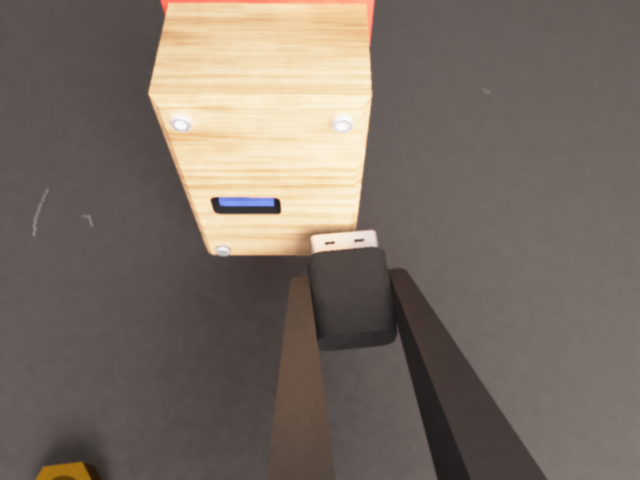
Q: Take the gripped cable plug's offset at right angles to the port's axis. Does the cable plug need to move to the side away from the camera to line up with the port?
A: No
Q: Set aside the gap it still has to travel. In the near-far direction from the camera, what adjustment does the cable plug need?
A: Move it nearer the camera.
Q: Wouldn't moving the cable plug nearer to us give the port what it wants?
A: Yes
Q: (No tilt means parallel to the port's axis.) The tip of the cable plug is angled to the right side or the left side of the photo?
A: It is angled to the left side.
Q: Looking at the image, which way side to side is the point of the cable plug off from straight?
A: Left
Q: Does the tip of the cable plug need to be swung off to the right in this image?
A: Yes.
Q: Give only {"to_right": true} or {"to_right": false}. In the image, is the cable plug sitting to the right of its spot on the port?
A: {"to_right": true}
